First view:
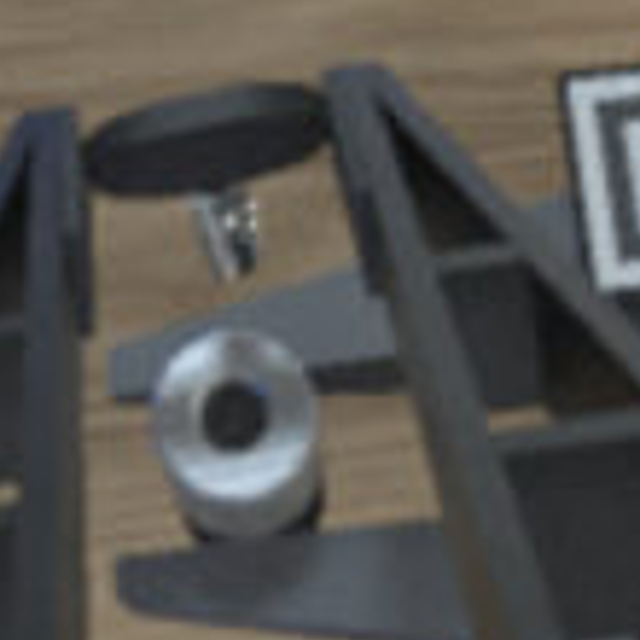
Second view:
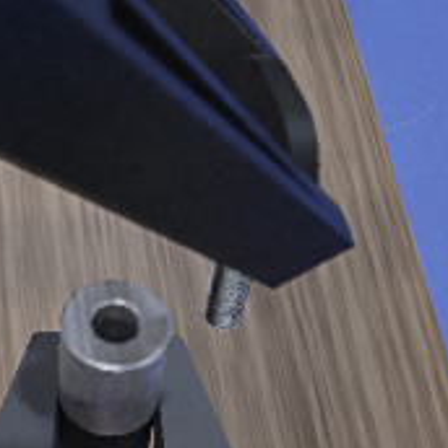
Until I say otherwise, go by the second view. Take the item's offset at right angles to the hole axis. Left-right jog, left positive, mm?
10.3 mm
